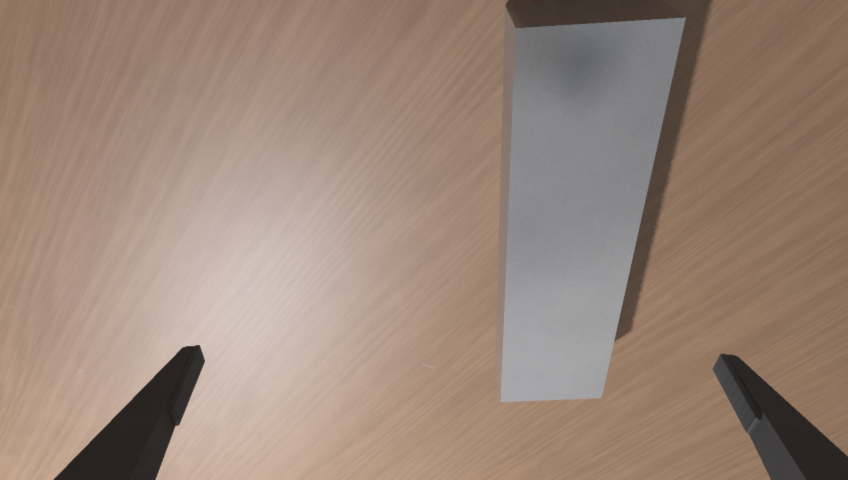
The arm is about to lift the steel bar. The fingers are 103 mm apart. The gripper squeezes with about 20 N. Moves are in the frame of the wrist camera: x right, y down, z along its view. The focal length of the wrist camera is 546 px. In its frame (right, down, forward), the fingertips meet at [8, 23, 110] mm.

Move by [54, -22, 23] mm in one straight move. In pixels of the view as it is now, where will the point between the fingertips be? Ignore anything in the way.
[678, 247]

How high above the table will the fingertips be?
53 mm

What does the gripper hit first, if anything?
Nothing
